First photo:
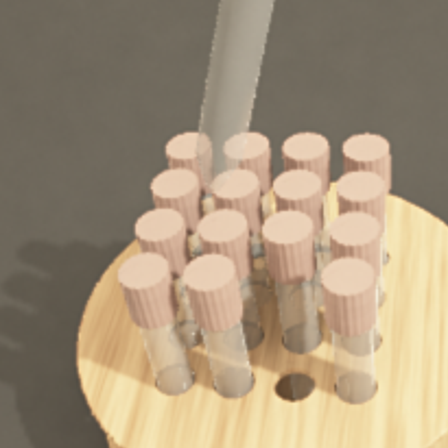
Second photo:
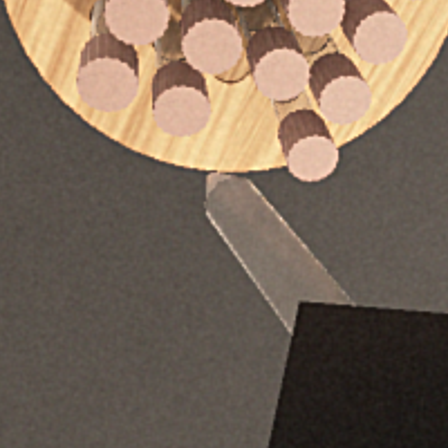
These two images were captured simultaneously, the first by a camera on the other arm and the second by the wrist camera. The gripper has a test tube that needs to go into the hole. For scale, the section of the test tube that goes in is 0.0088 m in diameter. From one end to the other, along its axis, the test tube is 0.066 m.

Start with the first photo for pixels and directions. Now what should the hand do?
Tilt the test tube's tail end 16.1° left and 3.2° closer to the camera, pivoting on its leading end. Shift the test tube 10 mm right and 3 mm closer to the camera. Then push it straight in.
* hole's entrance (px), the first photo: x=294, y=384
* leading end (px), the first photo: x=213, y=188
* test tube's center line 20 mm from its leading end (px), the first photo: x=228, y=97
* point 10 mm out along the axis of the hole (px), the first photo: x=290, y=357
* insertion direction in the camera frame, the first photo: [-0.01, 0.67, 0.74]
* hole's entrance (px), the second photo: x=231, y=64
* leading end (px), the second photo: x=213, y=177
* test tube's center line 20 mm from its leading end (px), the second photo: x=262, y=241
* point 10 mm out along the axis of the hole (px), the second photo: x=235, y=81
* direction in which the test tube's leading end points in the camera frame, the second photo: [-0.50, -0.45, 0.74]
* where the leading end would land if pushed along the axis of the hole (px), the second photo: x=191, y=48
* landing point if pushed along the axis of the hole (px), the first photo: x=251, y=382
